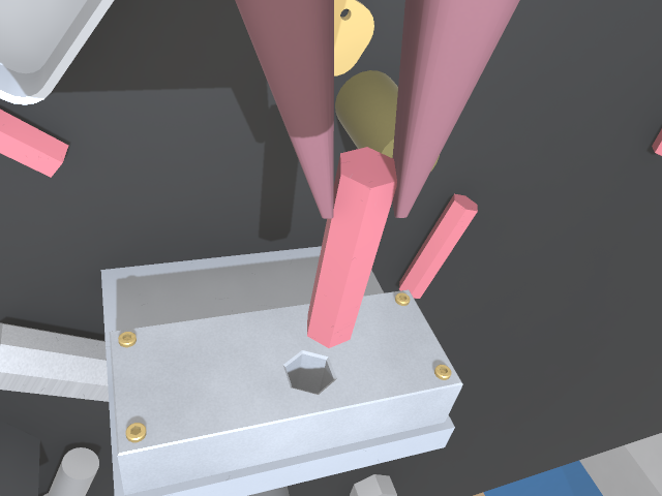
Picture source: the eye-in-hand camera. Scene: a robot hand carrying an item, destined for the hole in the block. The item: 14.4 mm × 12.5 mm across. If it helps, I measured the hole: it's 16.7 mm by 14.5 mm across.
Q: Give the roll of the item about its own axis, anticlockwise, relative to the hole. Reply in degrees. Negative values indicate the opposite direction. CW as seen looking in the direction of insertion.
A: -17
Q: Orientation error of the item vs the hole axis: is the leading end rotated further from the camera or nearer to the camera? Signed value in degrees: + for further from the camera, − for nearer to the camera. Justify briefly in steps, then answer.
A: If it were straight, the item would be seen about 42° from end-on
It's seen about 37° from end-on
Its tail end leans 42 - 37 = 5° nearer to the camera, so its leading end points further from the camera
Answer: 5
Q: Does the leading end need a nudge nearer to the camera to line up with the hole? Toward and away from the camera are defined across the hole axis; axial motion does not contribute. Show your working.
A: Leading end at [328, 327], hole at [310, 371]
Gap along the axis ≈ 30.2 mm
Pushed straight in, it lands at [315, 389]
Its miss has a component of 15.9 px nearer to the camera
Scale that way ≈ 2.5 px/mm
Offset = 15.9 / 2.5 = 6.4 mm
Answer: no
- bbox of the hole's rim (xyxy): [286, 353, 333, 391]
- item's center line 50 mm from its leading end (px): [360, 199]
